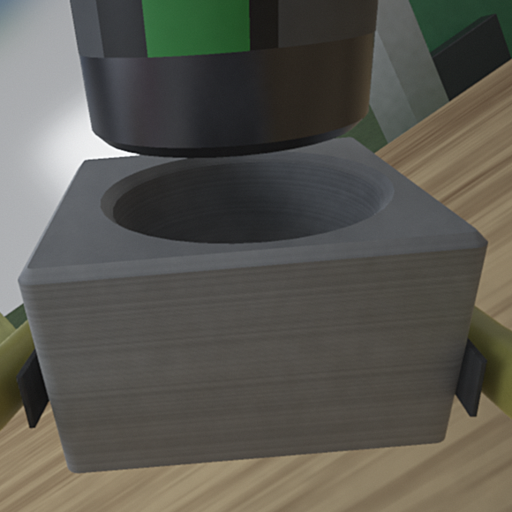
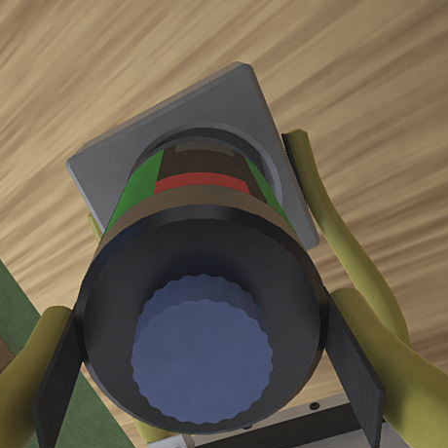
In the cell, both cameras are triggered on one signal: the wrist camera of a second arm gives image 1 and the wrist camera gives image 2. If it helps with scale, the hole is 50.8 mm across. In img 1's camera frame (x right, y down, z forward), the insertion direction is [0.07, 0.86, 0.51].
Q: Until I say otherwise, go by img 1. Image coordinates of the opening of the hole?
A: [243, 187]
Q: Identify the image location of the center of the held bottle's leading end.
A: [227, 125]
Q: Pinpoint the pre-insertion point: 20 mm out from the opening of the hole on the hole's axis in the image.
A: [240, 73]
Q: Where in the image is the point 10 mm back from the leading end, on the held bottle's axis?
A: [225, 65]
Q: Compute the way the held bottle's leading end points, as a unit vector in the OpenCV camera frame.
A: [0.07, 0.86, 0.51]
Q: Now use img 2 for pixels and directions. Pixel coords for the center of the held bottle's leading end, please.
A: [195, 213]
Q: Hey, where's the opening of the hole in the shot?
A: [202, 205]
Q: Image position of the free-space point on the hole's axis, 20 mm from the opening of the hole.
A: [204, 220]
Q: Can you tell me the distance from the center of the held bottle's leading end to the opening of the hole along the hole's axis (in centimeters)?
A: 1.13
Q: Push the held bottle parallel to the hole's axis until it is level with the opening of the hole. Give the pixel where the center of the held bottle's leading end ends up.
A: [194, 205]
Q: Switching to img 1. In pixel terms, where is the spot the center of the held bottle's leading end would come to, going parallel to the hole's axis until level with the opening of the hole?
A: [230, 186]
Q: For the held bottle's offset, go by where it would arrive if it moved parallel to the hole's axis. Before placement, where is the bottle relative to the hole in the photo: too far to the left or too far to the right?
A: It's too far to the left.
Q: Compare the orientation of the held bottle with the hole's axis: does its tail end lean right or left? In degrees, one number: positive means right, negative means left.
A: 0
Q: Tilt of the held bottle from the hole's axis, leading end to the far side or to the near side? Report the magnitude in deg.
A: 0°
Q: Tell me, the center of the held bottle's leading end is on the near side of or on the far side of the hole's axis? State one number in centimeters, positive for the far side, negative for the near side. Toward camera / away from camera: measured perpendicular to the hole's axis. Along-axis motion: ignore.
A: +0.10
